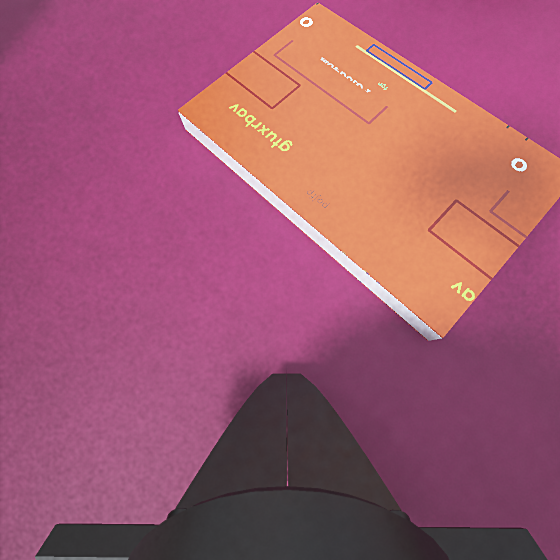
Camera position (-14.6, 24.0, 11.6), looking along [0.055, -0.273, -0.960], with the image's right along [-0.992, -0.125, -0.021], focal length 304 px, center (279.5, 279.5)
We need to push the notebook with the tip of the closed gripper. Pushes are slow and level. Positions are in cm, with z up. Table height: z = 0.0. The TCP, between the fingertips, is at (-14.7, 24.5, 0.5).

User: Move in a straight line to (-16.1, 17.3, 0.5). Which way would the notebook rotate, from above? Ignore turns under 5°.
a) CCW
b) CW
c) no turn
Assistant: c
